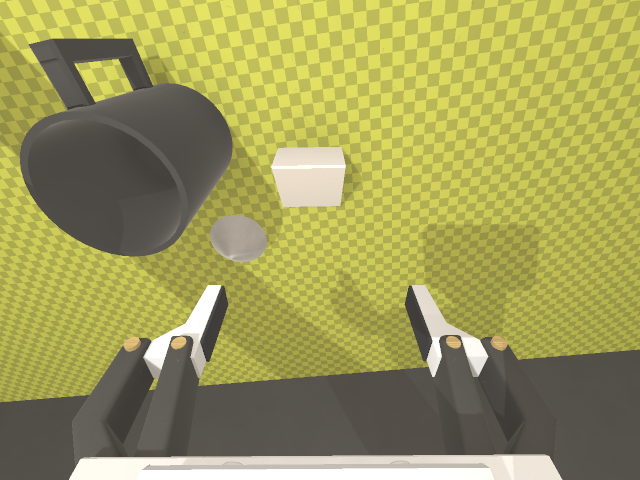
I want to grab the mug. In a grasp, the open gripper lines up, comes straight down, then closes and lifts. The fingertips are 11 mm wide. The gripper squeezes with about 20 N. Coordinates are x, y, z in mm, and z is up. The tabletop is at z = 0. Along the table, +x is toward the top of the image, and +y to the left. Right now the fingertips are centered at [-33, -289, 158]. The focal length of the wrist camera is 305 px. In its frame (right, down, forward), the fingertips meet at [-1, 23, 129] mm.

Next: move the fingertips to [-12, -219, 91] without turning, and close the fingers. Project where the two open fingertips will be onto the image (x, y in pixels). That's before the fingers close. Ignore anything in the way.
[125, 186] and [259, 187]

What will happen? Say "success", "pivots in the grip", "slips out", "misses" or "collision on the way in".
success

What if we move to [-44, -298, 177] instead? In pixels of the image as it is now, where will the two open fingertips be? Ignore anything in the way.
[241, 351] and [435, 350]

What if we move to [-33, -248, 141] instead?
[147, 270] and [310, 270]

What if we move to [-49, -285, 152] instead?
[227, 312] and [390, 312]

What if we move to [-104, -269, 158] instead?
[211, 391] and [349, 390]

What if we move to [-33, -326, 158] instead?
[314, 294] and [493, 294]

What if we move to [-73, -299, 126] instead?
[269, 307] and [400, 307]

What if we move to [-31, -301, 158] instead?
[254, 291] and [436, 291]

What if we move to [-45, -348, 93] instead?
[350, 236] and [472, 236]
